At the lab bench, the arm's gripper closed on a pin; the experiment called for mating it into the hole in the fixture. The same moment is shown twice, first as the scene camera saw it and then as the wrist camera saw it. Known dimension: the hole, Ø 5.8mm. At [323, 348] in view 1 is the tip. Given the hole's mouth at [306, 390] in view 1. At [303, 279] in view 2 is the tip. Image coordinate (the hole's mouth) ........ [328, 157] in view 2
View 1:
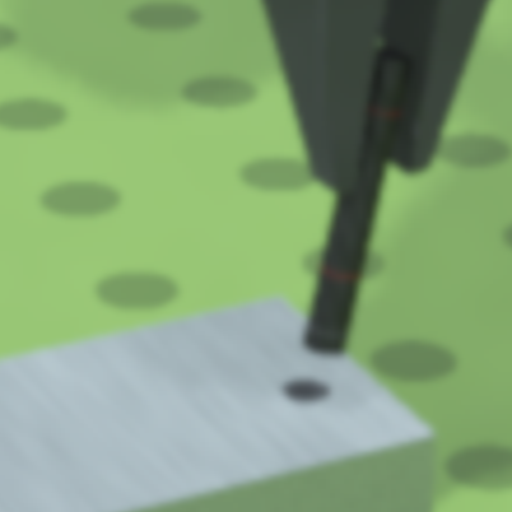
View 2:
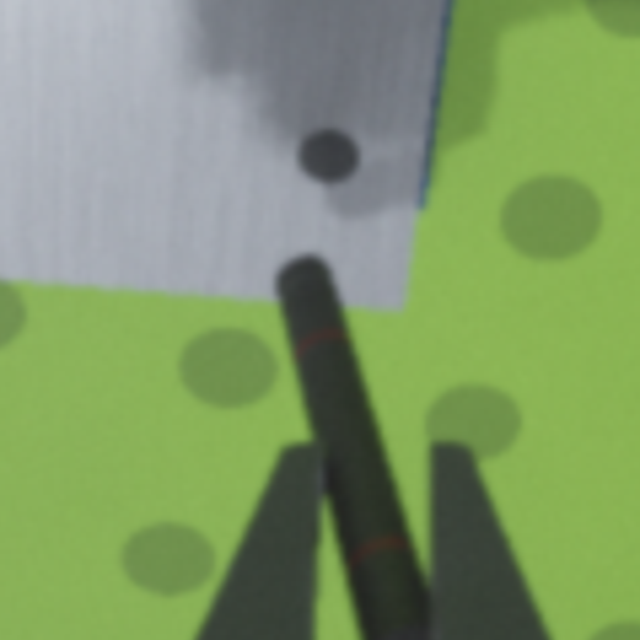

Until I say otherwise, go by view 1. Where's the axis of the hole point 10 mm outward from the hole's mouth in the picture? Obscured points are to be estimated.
[307, 315]
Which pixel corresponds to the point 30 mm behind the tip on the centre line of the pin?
[379, 102]
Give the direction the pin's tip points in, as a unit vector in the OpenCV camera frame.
[-0.21, 0.89, 0.40]
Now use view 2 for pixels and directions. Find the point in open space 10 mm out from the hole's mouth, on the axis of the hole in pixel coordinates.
[323, 228]
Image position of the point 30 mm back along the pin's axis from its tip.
[385, 579]
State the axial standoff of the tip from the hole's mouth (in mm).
9 mm
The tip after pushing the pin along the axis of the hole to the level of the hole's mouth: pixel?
[309, 214]
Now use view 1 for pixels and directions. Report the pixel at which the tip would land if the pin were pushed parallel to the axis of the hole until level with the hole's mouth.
[321, 415]
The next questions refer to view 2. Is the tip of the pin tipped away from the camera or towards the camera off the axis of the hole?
Away
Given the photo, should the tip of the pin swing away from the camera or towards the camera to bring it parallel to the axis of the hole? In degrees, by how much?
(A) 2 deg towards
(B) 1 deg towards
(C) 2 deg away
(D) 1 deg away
A
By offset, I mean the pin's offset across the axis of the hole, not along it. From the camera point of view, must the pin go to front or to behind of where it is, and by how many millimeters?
To front, 6 mm
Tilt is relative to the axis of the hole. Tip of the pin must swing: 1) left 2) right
2
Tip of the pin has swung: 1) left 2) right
1
